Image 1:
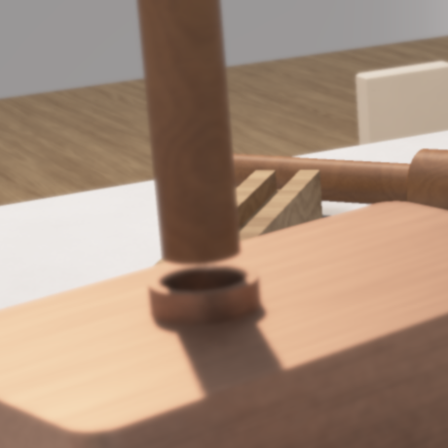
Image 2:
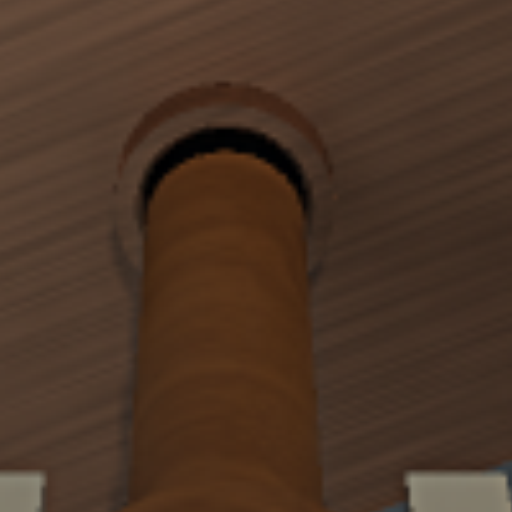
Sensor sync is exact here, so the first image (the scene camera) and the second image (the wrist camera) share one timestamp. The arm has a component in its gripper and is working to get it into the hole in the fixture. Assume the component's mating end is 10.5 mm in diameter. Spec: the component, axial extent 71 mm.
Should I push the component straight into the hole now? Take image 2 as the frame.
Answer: Yes. It's lined up and straight, so push it straight in.
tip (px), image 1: [201, 253]
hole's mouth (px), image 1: [203, 278]
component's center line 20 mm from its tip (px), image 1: [187, 103]
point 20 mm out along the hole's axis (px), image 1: [190, 129]
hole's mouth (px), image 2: [224, 208]
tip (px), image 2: [225, 226]
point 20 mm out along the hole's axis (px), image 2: [224, 334]
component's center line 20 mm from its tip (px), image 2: [225, 355]
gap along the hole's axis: 3.3 mm
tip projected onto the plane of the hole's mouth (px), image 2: [225, 207]
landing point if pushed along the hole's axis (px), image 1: [203, 277]
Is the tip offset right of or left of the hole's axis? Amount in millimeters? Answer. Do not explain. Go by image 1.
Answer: 0.0 mm
